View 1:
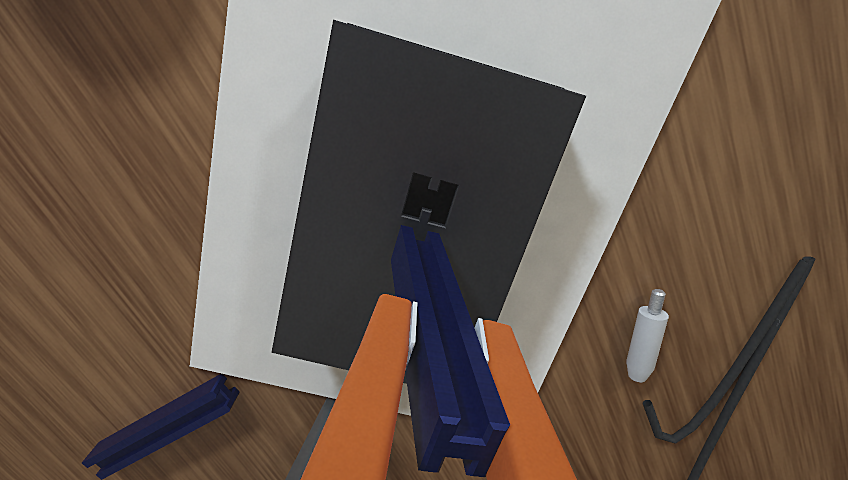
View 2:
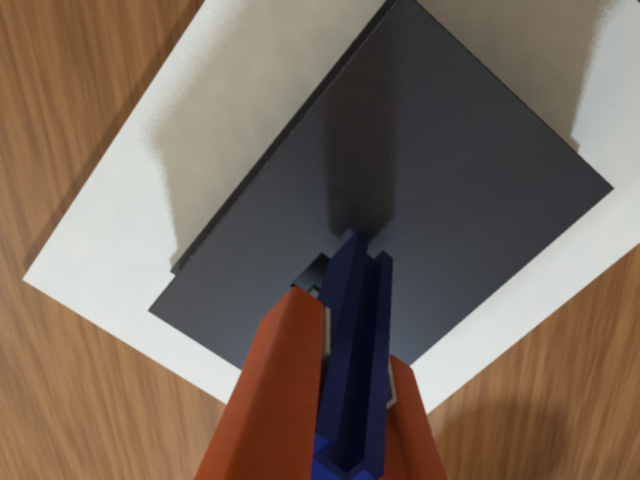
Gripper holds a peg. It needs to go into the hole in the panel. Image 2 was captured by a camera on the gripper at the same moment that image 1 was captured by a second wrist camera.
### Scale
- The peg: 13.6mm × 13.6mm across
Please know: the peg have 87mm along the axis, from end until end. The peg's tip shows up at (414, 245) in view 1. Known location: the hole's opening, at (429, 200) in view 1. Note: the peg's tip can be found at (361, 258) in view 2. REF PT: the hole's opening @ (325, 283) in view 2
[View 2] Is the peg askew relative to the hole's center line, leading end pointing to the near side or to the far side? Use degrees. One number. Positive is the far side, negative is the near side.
5

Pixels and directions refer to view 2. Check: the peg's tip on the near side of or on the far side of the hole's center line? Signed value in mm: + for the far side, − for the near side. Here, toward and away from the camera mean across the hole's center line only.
-11.3

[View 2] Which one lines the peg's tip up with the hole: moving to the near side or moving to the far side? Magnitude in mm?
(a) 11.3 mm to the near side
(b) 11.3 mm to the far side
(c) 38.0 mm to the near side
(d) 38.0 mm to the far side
b

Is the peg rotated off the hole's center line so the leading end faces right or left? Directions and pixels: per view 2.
Right

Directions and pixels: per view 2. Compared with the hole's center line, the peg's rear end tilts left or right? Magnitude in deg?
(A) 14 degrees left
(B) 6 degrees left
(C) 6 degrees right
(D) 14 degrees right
B

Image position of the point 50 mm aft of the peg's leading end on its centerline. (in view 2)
(344, 348)

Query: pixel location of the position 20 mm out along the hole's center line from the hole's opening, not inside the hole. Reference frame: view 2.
(323, 319)

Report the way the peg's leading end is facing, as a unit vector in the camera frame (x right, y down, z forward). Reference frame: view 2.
[0.14, -0.36, 0.92]

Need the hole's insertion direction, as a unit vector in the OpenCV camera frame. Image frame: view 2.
[0.04, -0.45, 0.89]

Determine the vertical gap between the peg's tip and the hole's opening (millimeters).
4.3 mm

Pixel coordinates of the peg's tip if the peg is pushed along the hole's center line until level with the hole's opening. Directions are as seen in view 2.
(360, 251)

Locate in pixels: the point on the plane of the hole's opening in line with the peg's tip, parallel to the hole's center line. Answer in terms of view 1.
(414, 241)

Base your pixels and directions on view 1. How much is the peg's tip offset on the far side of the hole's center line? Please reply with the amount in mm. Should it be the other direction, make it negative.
15.1
